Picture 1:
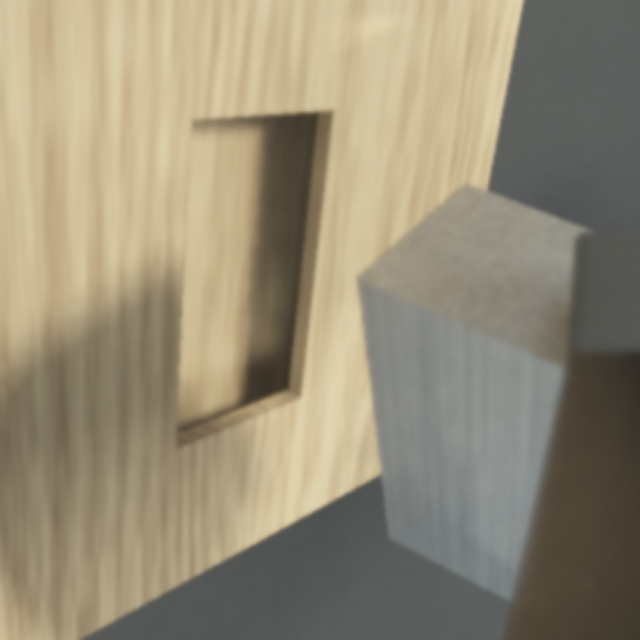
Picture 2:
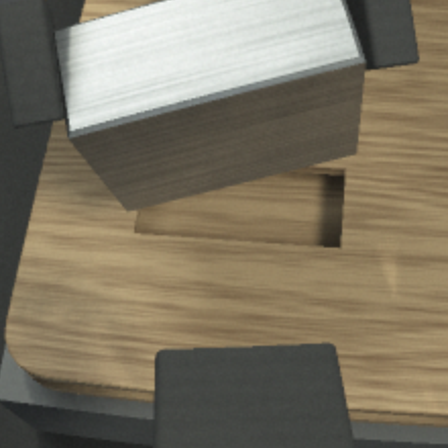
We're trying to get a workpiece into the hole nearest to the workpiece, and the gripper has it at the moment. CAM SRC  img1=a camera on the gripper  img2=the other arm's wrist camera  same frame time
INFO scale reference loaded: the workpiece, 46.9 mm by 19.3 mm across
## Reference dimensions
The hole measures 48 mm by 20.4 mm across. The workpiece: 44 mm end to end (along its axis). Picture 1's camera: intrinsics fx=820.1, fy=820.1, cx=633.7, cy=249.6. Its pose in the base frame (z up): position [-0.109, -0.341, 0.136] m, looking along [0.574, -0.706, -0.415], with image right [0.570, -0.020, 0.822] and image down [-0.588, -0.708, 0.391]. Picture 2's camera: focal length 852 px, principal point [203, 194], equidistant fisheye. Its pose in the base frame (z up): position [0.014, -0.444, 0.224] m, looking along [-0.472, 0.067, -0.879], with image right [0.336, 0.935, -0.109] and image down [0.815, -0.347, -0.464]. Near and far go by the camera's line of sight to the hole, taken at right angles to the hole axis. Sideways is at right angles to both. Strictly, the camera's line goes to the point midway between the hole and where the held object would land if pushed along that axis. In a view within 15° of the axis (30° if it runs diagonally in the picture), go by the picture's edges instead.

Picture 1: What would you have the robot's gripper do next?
Swing the workpiece's tail end 7 deg down in the image and 9 deg closer to the camera, pivoting on its leading end. Twist it 19 deg clockwise, as seen from its tail end. Move the workpiece 1.5 mm down in the image and 1.0 mm closer to the camera. Then push it straight in.
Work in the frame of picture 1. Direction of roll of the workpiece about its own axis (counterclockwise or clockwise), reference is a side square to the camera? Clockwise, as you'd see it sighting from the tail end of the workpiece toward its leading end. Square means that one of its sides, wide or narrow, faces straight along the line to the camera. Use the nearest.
clockwise
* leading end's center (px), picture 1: [419, 371]
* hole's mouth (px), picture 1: [254, 280]
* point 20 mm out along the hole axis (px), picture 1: [353, 343]
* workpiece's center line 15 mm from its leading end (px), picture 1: [524, 419]
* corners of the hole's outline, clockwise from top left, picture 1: [191, 119], [334, 109], [301, 398], [175, 450]
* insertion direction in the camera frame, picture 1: [-0.82, -0.39, 0.42]
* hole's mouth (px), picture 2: [240, 200]
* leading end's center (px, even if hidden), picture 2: [231, 140]
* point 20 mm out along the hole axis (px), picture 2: [233, 157]
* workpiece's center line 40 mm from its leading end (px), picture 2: [205, 52]
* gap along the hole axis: 30.1 mm
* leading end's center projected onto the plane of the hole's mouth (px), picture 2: [241, 207]
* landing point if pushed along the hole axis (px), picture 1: [266, 274]
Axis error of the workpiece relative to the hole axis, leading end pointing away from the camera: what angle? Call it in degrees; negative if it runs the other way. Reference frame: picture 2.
11
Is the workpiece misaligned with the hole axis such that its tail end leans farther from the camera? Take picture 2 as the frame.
no
